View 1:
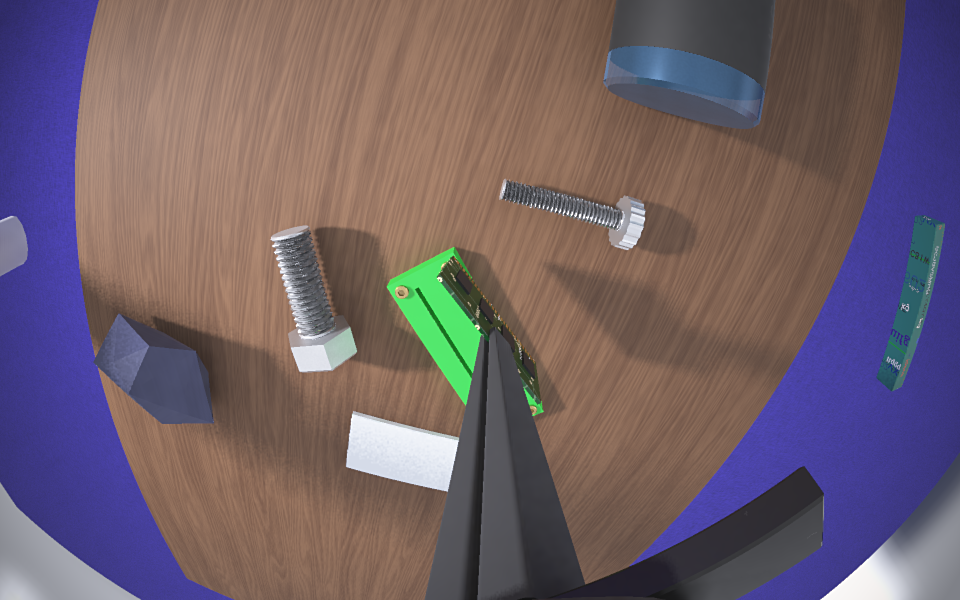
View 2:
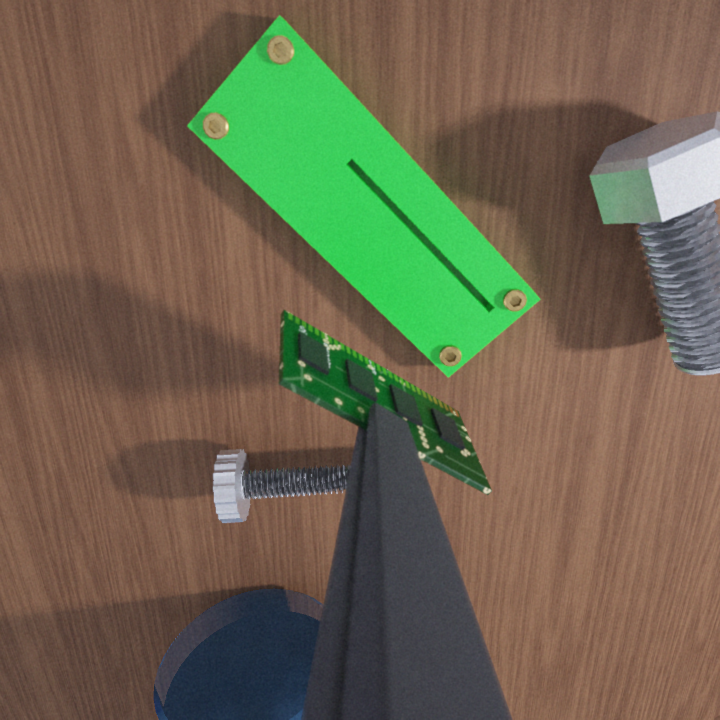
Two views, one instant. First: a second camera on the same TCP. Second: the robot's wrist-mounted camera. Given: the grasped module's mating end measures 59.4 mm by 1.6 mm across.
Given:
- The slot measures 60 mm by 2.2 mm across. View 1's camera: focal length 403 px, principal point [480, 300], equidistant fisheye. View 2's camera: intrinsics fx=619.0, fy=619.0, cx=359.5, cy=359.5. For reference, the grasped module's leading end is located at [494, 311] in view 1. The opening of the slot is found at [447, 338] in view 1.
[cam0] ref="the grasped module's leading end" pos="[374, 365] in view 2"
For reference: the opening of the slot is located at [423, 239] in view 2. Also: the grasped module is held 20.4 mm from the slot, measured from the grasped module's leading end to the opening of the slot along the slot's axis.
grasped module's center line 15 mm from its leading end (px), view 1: [493, 324]
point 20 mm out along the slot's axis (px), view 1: [444, 359]
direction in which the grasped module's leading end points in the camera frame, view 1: [0.07, -0.29, 0.95]
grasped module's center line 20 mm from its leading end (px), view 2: [384, 405]
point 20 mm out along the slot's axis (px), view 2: [431, 257]
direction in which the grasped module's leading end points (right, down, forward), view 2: [-0.10, -0.49, 0.87]
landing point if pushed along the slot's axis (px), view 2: [373, 337]
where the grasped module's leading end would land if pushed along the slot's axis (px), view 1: [493, 292]

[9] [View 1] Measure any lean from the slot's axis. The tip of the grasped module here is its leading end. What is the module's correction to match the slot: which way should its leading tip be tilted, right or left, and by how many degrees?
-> Left, 4 degrees

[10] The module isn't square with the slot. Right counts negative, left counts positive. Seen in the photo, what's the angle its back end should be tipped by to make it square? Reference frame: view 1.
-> -4°

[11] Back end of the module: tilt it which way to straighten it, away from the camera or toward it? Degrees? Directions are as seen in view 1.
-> Away from the camera, 7°

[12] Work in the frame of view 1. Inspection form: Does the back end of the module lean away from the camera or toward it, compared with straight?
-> The back end leans 7° toward the camera.

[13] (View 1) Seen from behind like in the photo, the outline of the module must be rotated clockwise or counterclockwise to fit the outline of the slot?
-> clockwise

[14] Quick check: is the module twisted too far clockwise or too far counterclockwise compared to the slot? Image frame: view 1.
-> counterclockwise

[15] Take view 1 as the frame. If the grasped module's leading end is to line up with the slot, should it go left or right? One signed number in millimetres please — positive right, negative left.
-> -20.9

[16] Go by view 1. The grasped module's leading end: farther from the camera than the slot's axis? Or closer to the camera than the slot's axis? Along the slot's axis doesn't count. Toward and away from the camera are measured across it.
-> closer

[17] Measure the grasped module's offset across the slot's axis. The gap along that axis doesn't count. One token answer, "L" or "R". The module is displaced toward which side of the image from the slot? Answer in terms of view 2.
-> L

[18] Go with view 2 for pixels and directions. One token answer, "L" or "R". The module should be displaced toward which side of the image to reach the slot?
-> R
